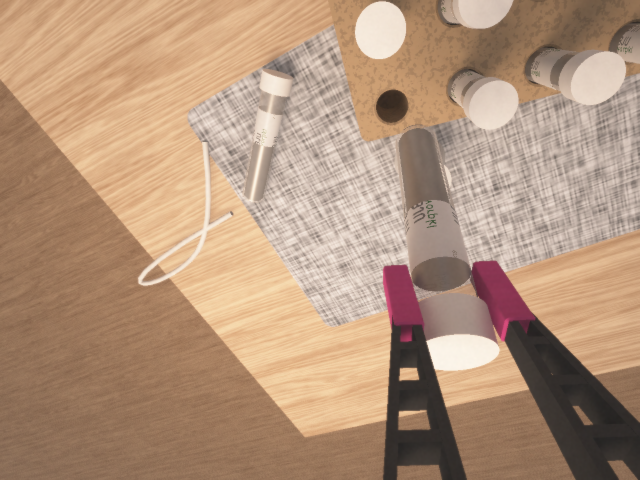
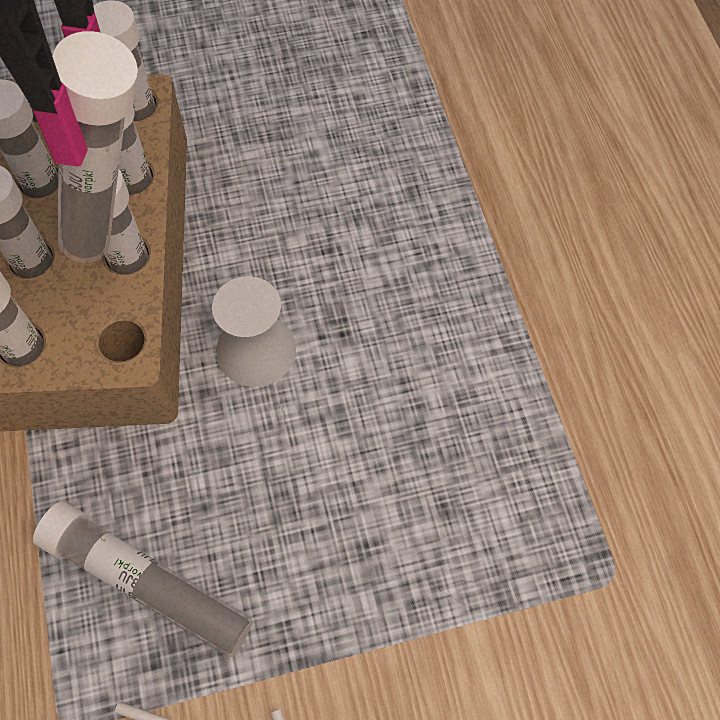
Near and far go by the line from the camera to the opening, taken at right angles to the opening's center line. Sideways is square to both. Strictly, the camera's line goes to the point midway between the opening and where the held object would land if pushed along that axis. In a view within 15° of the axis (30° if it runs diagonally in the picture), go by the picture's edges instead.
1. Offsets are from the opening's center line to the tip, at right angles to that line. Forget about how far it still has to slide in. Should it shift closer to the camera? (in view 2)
Yes

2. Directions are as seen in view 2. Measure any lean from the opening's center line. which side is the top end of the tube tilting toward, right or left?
right

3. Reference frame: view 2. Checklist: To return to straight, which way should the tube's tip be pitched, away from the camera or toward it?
The tip should be pitched 11° toward the camera.

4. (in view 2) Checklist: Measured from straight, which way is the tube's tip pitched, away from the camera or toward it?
The tip is pitched 11° away from the camera.

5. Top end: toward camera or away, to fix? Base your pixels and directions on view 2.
away

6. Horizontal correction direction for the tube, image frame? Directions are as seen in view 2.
left

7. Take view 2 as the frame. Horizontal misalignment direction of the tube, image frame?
right

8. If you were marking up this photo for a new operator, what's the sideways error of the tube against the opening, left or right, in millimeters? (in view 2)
Right, 5.2 mm
